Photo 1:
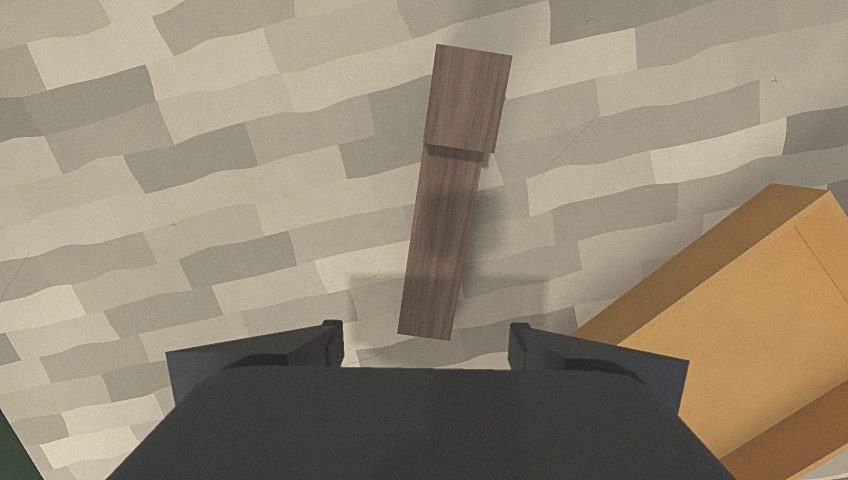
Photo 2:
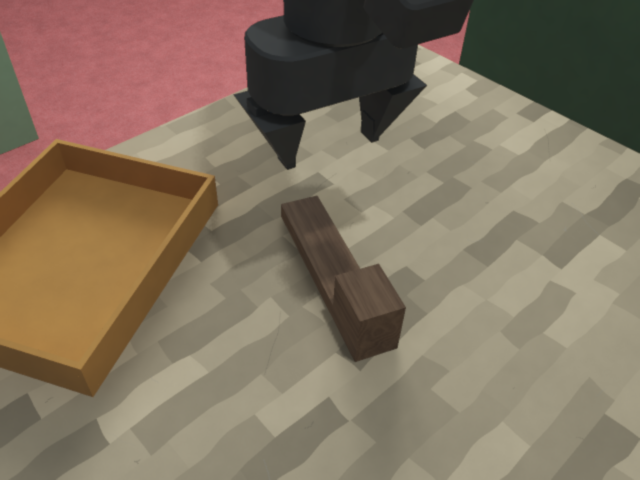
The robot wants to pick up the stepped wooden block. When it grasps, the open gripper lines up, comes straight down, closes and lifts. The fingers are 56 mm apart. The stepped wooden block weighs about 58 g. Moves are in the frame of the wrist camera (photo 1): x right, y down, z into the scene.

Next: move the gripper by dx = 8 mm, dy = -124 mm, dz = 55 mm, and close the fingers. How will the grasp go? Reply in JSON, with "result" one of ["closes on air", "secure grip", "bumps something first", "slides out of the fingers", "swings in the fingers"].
{"result": "secure grip"}
